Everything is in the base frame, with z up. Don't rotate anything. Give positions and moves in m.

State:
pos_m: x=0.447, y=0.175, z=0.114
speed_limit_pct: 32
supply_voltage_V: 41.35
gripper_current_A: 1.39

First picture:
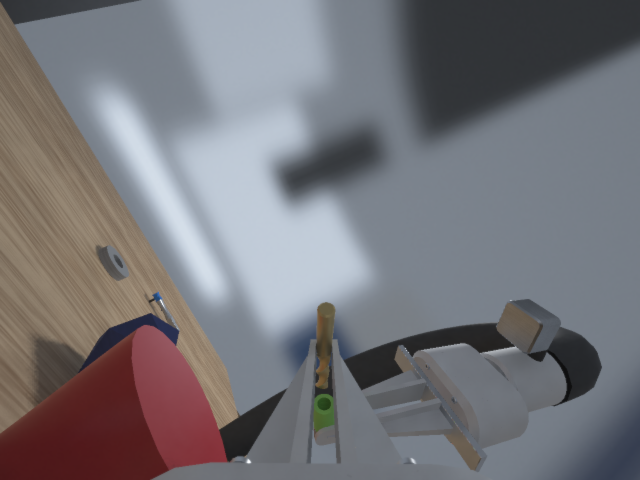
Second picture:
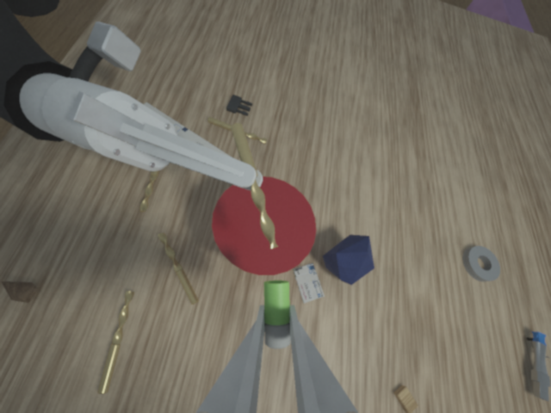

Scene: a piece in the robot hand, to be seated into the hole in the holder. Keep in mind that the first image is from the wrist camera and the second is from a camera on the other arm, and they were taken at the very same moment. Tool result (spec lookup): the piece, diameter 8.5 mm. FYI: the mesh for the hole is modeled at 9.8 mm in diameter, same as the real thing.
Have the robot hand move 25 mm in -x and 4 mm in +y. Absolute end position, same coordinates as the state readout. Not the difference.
x=0.422, y=0.179, z=0.114
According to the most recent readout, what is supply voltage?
41.35 V
